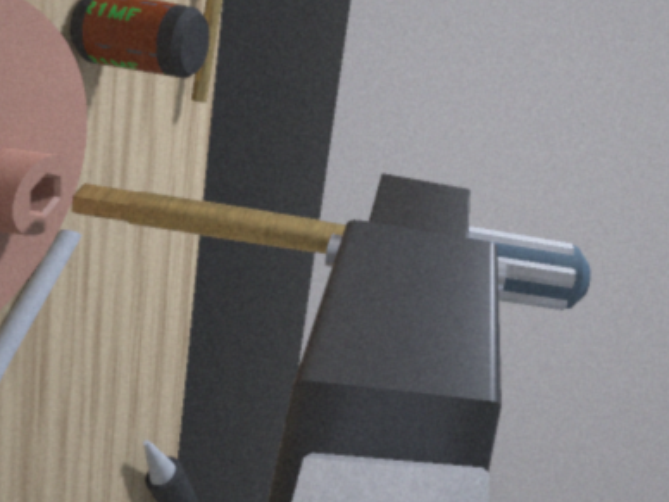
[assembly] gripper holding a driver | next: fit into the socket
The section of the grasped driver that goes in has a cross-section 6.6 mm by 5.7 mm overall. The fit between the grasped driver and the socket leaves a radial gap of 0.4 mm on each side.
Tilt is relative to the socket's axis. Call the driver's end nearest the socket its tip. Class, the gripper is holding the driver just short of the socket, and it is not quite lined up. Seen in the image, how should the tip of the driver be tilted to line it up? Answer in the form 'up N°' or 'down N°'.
down 2°
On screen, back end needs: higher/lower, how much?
Higher, 2°
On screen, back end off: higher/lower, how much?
Lower, 2°
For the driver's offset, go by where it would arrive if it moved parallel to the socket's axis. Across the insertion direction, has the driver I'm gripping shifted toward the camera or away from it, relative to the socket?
It has shifted away from the camera.
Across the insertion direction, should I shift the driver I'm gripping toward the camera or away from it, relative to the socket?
I should shift it toward the camera.
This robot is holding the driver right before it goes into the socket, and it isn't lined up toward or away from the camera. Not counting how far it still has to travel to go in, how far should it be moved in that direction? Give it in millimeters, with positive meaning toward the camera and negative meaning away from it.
+1 mm
